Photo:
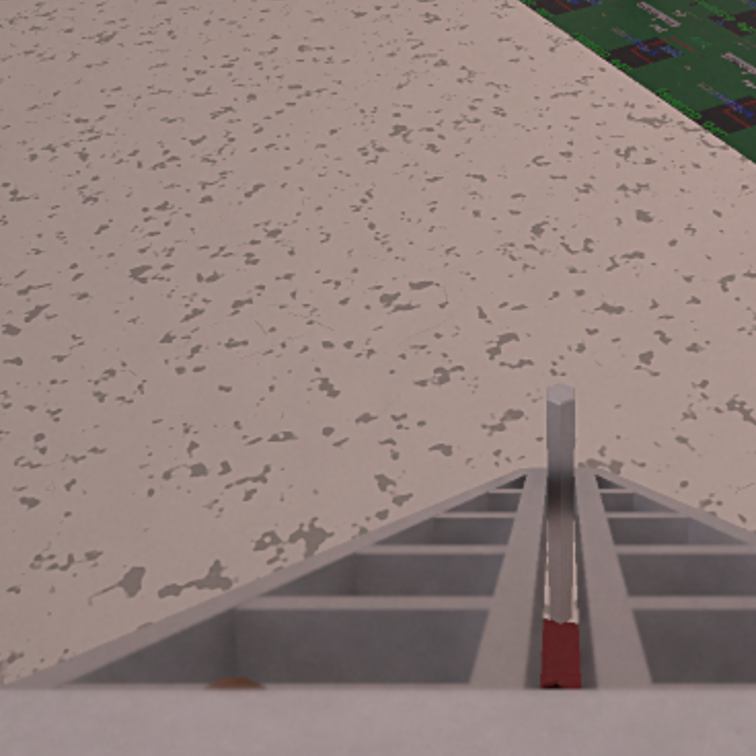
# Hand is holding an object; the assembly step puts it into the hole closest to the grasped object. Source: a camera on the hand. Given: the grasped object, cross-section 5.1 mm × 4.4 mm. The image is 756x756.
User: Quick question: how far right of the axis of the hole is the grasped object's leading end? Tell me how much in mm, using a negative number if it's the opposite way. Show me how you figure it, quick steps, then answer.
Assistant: Bottom at (560, 613), hole at (554, 694)
Gap along the axis ≈ 23.9 mm
Pushed straight in, it lands at (564, 678)
Its miss has a component of 11.2 px right
Scale that way ≈ 4.7 px/mm
Offset = 11.2 / 4.7 = 2.4 mm
=> 2.4

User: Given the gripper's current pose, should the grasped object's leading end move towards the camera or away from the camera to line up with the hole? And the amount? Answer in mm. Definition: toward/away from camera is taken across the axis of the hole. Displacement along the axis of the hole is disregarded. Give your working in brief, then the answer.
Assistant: Bottom at (560, 613), hole at (554, 694)
Gap along the axis ≈ 23.9 mm
Pushed straight in, it lands at (564, 678)
Its miss has a component of 15.5 px away from the camera
Scale that way ≈ 4.21 px/mm
Offset = 15.5 / 4.21 = 3.7 mm
=> Towards, 3.7 mm

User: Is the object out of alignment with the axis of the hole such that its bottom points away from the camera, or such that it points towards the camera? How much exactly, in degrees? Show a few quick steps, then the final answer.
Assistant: Bottom at (560, 613)
50 mm back along its center line: (560, 439)
If it were straight, that would be at (550, 435)
The difference has a component of 4.6 px towards the camera
At about 4.43 px/mm, that's 4.6 / 4.43 = 1.0 mm
Its top leans asin(1.0 / 50) = 1° that way, so its bottom points away from the camera
=> Away, 1°

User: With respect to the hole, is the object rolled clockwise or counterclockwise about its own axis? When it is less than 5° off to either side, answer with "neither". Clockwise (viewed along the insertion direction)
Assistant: Counterclockwise

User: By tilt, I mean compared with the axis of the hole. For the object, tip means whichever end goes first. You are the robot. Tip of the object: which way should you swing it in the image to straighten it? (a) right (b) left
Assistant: a

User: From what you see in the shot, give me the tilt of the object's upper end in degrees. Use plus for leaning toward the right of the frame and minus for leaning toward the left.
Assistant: 2°

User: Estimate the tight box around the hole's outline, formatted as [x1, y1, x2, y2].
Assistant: [542, 682, 567, 705]

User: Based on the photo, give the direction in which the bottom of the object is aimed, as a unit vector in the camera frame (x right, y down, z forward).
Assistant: [0.00, 0.70, 0.71]

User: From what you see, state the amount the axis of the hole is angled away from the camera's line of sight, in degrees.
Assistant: 30°

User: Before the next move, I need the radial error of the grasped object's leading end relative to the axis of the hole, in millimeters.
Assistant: 4.4 mm
